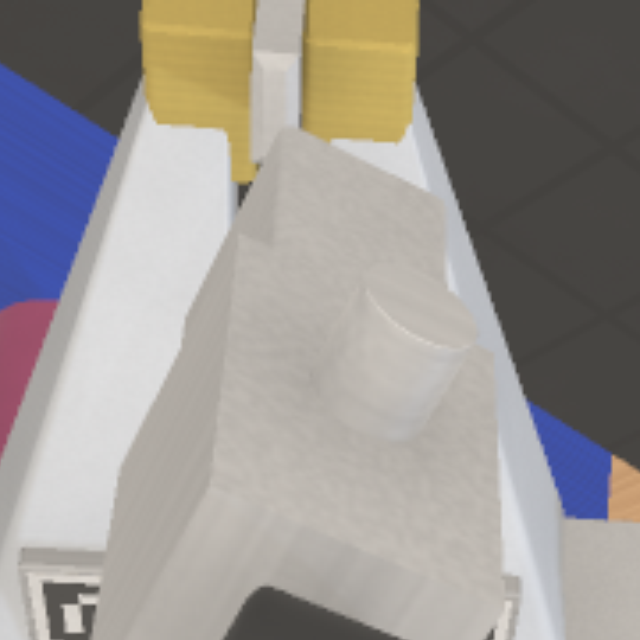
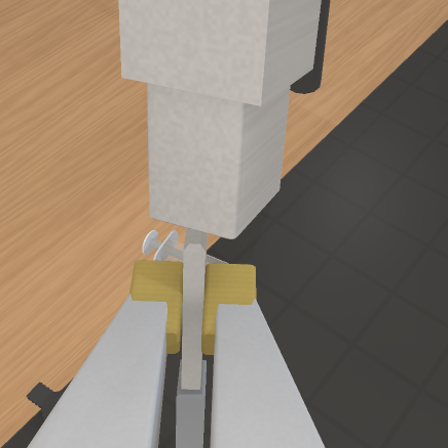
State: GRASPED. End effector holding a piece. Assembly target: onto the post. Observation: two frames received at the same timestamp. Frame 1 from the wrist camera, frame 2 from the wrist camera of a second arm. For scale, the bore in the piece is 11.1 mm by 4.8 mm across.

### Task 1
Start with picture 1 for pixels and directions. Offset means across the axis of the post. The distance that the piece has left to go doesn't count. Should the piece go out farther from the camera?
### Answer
No
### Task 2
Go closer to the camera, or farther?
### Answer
Closer.
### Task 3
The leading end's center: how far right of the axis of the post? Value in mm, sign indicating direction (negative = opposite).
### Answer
4.5
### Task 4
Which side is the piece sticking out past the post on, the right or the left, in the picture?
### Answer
right
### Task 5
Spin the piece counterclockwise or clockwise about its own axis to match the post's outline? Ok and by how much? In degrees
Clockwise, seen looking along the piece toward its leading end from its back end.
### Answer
23.7 deg counterclockwise
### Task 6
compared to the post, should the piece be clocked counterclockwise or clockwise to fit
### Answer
counterclockwise
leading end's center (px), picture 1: (313, 263)
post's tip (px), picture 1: (274, 115)
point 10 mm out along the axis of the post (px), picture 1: (268, 170)
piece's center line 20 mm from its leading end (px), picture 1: (304, 391)
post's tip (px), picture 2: (196, 233)
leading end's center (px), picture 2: (218, 203)
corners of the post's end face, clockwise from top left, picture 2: (191, 222), (202, 223), (200, 244), (189, 243)
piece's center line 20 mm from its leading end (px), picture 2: (223, 90)
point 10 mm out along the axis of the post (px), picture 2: (197, 186)
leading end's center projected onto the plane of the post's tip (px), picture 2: (215, 255)
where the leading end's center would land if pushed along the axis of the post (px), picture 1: (317, 202)
